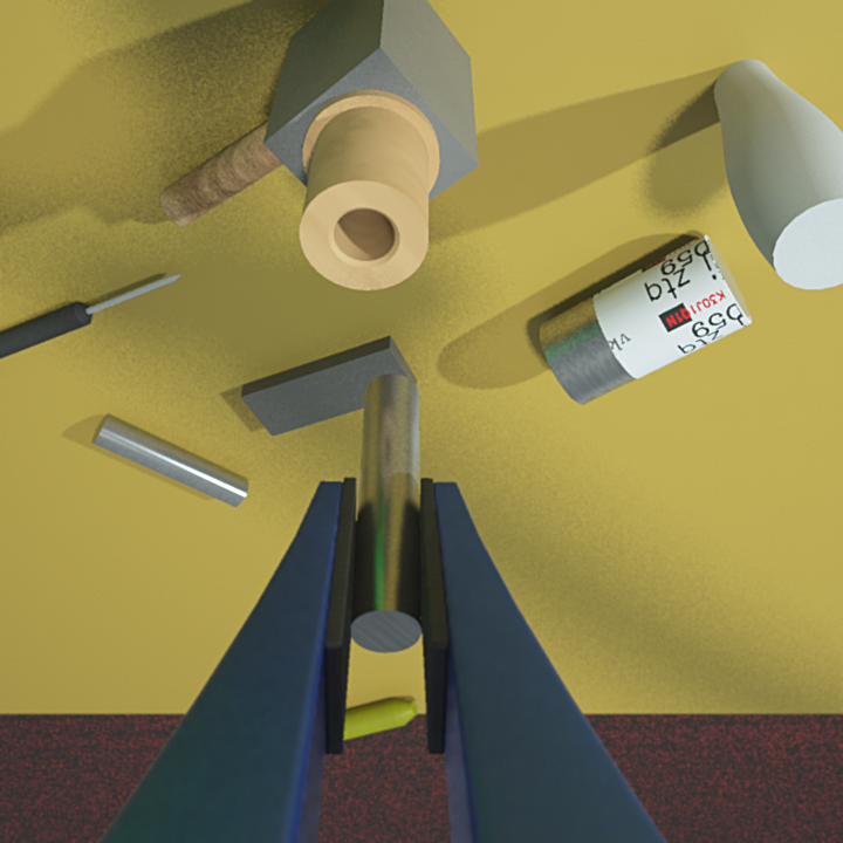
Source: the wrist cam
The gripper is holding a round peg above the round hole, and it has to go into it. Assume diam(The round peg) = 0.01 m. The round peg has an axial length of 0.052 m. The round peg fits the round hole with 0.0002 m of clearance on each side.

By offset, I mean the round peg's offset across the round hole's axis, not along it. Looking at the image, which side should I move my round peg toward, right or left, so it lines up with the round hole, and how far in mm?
Left, 6.5 mm

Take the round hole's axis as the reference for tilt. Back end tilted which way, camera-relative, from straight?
Toward the camera.

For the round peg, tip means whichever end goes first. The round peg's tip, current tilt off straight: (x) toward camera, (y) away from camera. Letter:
y

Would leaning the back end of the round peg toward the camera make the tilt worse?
Yes

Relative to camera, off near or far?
Far

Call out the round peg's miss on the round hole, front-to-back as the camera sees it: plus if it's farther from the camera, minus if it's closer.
+28.3 mm
